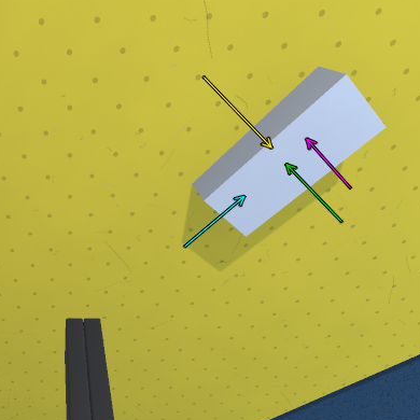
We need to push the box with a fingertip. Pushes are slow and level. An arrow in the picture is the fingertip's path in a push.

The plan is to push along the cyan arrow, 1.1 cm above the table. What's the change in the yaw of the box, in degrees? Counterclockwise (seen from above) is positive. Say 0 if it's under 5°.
0
